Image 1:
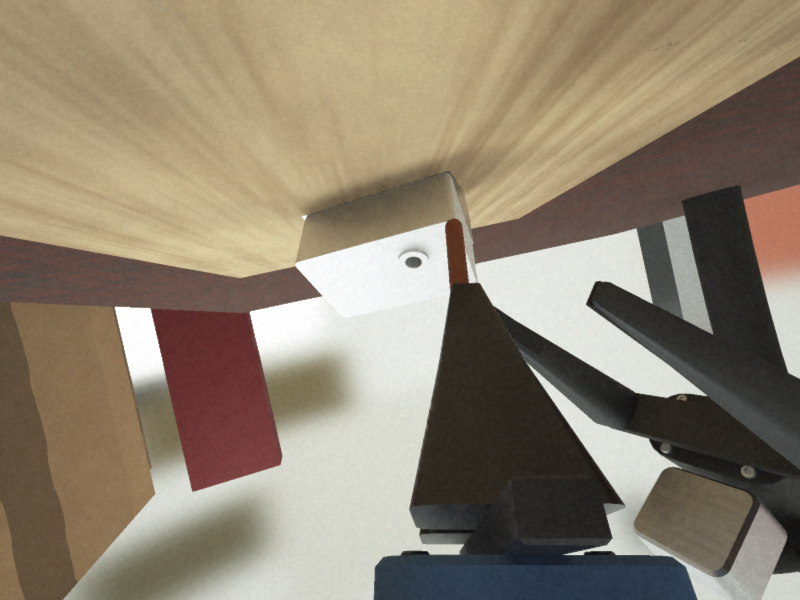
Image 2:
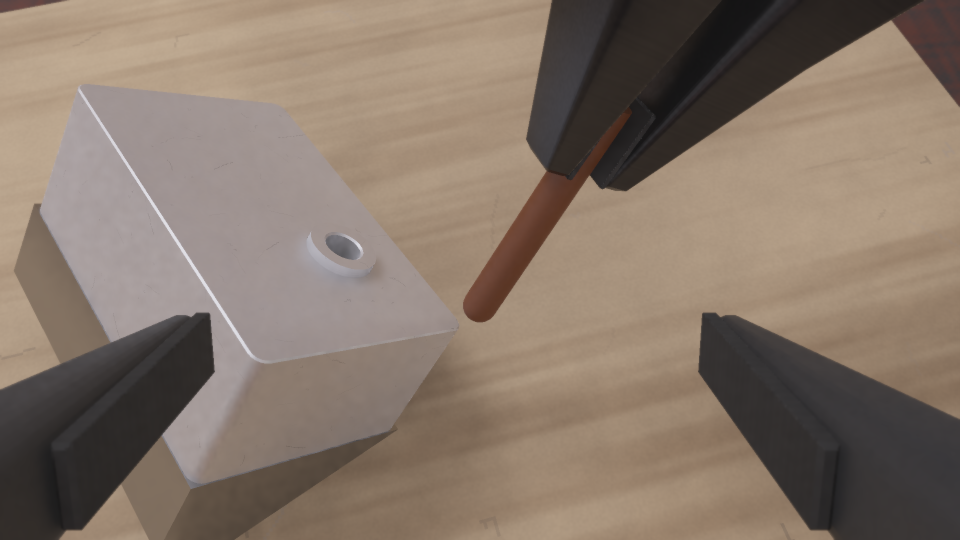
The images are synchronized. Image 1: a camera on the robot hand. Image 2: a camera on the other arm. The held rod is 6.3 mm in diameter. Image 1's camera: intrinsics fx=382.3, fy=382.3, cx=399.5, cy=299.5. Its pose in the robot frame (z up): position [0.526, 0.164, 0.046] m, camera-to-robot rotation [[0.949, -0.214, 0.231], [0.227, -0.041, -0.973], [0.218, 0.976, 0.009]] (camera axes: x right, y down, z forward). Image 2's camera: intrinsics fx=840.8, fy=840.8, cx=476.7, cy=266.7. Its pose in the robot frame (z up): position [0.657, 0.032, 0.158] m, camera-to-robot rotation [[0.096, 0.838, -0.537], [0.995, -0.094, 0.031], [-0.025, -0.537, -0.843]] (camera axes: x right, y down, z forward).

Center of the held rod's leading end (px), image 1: (453, 221)
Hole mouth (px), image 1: (413, 262)
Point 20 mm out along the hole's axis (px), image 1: (414, 302)
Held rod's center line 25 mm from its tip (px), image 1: (458, 275)
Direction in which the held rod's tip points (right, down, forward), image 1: [0.01, -0.81, 0.58]
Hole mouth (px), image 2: (344, 245)
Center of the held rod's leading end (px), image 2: (472, 317)
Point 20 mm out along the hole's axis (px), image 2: (392, 156)
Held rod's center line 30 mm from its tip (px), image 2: (557, 188)
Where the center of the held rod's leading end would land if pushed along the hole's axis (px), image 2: (471, 318)
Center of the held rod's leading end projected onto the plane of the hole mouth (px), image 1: (453, 221)
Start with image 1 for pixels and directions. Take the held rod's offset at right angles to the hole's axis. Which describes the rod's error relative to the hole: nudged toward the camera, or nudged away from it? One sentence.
It's nudged toward the camera.
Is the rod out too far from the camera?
No
